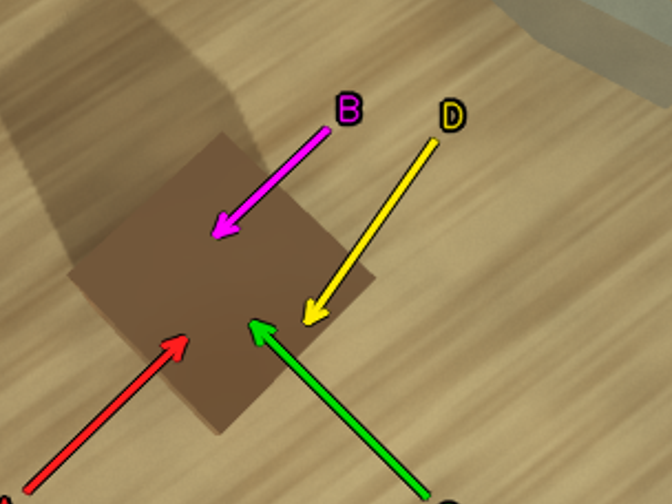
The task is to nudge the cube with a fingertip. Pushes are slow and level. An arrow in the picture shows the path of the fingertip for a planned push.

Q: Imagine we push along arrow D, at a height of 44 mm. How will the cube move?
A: It slides, and turns clockwise by about 30° (seen from above).
